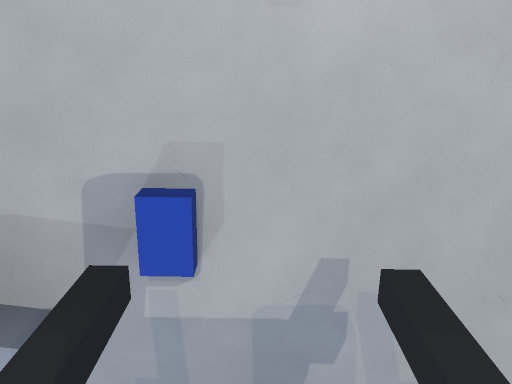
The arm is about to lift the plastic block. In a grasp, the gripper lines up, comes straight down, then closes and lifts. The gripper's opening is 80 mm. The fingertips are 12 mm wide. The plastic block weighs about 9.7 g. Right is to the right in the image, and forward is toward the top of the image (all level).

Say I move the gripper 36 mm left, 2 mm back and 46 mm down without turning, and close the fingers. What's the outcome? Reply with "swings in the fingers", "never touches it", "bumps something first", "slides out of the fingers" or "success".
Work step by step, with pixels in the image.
Open fingertips: [79, 232] and [265, 235]
Their height above the table: 8 mm
Way in: clear.
The fingers overlap it by 5 mm from their tips.
Width at the pads: 22 mm
Once gripped, the pads press on it head-on.
Weight: about 9.7 g
Center of mass: [167, 232], 0 mm horizontally from the middle of where it's gripped
The pads can hold that.
Answer: success

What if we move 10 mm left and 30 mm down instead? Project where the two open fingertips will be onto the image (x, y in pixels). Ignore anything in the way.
[127, 242] and [331, 245]

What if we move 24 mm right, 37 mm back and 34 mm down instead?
[216, 319] and [405, 322]

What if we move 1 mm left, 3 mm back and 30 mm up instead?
[94, 346] and [404, 350]

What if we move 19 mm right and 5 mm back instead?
[188, 293] and [433, 296]

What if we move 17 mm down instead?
[144, 258] and [365, 260]

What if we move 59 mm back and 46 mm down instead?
[169, 346] and [340, 348]
